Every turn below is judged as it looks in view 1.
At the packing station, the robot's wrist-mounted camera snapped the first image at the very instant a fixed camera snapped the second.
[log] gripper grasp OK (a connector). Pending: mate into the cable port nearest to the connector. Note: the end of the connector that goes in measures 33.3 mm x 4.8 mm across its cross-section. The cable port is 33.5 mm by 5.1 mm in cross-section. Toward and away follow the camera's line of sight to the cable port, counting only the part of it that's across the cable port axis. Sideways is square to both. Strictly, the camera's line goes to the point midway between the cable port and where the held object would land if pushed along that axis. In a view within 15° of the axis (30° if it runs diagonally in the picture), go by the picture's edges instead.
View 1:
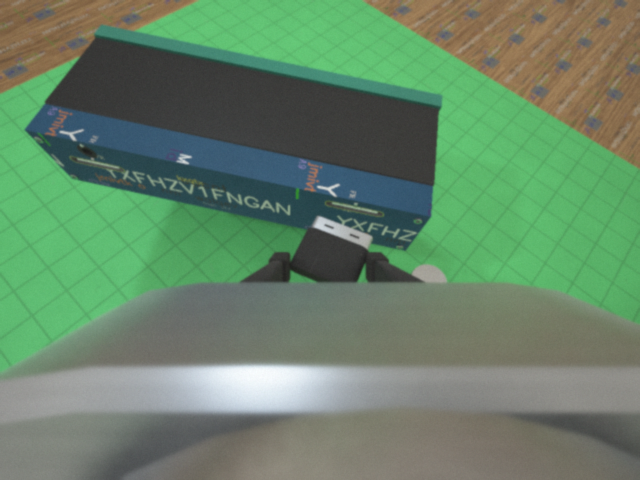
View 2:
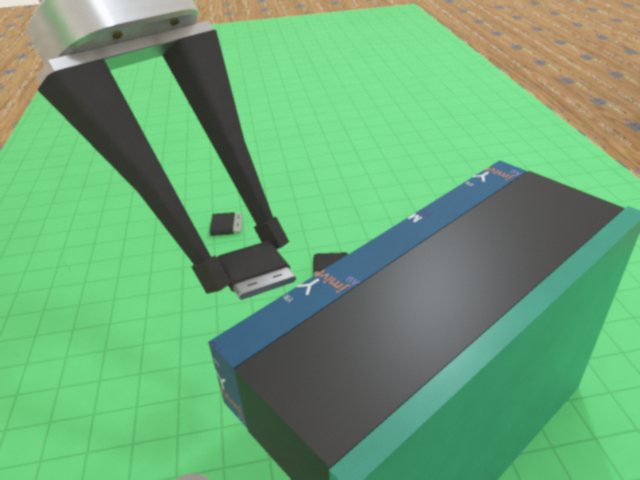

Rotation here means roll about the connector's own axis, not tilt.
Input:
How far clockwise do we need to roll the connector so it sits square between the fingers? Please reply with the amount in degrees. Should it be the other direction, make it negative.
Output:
0
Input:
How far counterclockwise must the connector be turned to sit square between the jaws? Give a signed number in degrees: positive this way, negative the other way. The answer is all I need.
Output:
0
